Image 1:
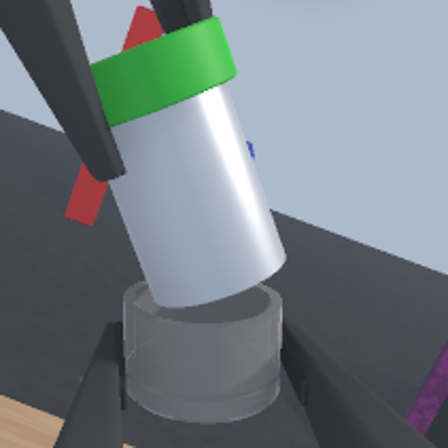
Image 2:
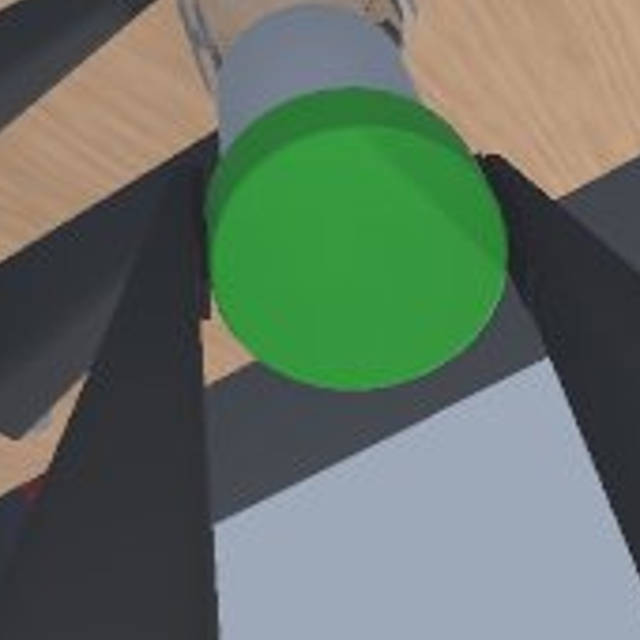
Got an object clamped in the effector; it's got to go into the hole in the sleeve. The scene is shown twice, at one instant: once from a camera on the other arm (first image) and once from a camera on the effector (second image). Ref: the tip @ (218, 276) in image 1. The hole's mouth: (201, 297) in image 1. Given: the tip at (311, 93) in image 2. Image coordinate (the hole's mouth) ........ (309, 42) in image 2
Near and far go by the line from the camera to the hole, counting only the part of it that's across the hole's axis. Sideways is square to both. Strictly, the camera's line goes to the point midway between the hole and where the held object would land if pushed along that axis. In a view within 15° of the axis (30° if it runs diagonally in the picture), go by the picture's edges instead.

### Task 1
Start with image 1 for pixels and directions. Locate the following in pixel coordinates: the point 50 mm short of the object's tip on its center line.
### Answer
(144, 72)

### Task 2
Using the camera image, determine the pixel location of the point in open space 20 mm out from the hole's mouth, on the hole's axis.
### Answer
(202, 217)

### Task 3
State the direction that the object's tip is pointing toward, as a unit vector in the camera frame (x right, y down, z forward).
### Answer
[0.36, 0.92, 0.18]

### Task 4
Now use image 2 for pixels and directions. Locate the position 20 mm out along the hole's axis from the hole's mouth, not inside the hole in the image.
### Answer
(344, 119)

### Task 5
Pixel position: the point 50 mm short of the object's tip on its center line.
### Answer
(352, 242)

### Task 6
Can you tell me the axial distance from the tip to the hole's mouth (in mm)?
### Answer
7 mm

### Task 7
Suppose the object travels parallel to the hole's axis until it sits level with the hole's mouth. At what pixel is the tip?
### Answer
(300, 68)

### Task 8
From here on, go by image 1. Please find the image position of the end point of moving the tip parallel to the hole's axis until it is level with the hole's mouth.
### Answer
(218, 304)

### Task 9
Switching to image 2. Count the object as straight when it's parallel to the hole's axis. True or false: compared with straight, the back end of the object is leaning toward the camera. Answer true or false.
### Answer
true

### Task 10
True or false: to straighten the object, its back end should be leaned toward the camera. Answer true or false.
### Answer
false

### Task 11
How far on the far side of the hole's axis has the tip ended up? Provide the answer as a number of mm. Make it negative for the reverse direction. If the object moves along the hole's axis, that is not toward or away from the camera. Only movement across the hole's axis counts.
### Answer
5

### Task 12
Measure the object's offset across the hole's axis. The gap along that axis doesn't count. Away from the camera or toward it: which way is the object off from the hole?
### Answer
away

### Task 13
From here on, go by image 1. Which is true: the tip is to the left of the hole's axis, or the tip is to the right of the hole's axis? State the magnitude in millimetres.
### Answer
Right, 4 mm

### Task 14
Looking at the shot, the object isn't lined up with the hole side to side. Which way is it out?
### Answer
Right
